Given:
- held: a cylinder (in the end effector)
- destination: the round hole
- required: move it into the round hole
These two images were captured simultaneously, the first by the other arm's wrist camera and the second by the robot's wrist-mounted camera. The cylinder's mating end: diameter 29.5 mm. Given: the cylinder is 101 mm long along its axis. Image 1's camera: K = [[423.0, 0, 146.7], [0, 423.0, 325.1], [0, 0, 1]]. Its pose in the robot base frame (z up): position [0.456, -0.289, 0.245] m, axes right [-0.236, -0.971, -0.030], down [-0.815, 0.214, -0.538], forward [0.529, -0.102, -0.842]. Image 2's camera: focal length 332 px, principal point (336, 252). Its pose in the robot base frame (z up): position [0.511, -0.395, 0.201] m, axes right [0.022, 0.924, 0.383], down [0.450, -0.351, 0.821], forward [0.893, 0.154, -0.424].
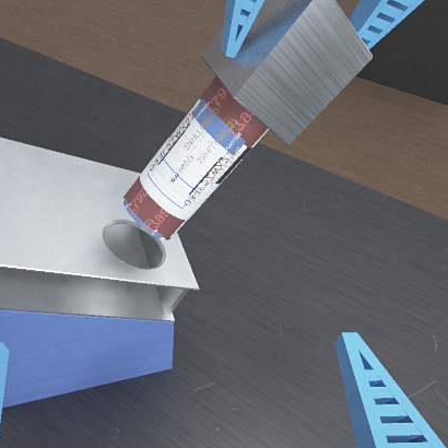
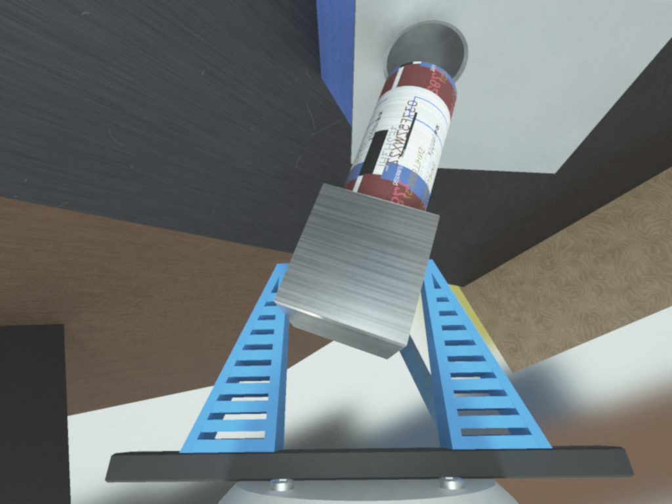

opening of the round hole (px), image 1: (135, 243)
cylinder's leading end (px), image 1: (148, 216)
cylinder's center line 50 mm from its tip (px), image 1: (222, 127)
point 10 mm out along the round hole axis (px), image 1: (143, 228)
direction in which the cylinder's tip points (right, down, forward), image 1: [-0.61, 0.60, 0.53]
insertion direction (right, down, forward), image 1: [-0.42, 0.58, 0.70]
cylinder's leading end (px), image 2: (418, 95)
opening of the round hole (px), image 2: (424, 64)
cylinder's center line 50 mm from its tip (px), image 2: (385, 196)
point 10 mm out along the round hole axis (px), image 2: (425, 80)
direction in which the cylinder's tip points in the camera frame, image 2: [0.33, -0.87, 0.36]
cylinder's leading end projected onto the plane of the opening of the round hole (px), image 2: (417, 73)
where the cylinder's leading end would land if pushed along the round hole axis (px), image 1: (136, 238)
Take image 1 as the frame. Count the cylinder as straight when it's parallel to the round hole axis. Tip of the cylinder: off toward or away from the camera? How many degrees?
Toward, 11°
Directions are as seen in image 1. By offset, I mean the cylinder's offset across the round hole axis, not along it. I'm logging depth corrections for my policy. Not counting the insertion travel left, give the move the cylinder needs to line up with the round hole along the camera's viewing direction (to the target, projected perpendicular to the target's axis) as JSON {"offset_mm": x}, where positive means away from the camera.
{"offset_mm": -4.5}
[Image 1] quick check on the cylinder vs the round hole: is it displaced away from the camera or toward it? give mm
away from the camera, 4.5 mm
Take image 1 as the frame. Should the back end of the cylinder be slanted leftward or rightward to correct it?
It should be slanted leftward.
